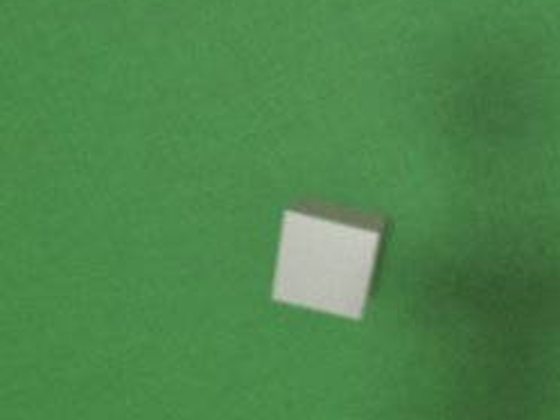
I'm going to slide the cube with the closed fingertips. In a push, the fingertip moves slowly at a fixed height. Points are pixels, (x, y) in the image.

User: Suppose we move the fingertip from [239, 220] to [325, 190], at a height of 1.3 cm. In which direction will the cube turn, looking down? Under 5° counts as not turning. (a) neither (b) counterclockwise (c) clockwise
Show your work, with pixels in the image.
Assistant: In the image, it goes mostly right.
The center of mass is at [331, 255]. Projected to the push's height, it's at [334, 251].
The push's line passes above the center of mass.
Pushing right, above the center of mass, turns it clockwise.
Answer: c
